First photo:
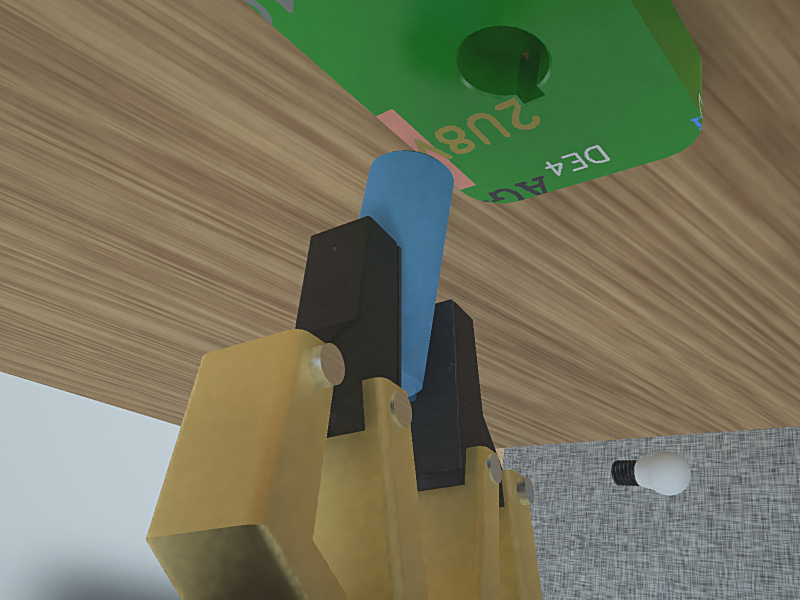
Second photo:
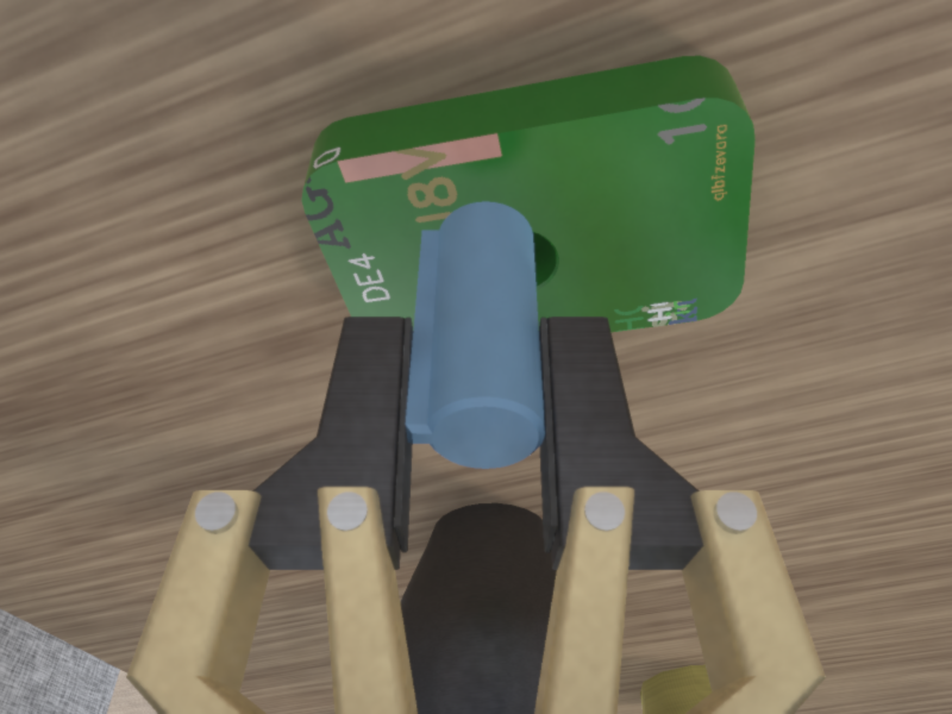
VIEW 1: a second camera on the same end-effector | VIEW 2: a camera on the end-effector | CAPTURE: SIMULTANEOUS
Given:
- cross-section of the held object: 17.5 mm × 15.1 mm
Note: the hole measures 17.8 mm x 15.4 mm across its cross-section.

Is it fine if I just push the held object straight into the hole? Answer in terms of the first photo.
No. Roll the held object 11° counterclockwise, as seen from its back end. Shift the held object 12 mm right and 15 mm to the near side. Then push it straight in.
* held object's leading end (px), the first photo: [412, 174]
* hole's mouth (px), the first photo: [502, 64]
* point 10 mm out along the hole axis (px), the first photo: [495, 112]
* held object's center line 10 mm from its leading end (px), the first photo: [403, 221]
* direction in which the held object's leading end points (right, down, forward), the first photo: [0.16, -0.90, 0.41]
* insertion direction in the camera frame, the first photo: [0.18, -0.90, 0.41]
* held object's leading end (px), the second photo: [485, 236]
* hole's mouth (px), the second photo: [515, 263]
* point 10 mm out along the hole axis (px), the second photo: [517, 300]
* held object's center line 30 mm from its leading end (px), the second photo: [485, 382]
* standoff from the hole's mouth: 14 mm
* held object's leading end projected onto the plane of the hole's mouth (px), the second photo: [485, 184]
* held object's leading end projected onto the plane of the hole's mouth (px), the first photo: [425, 111]
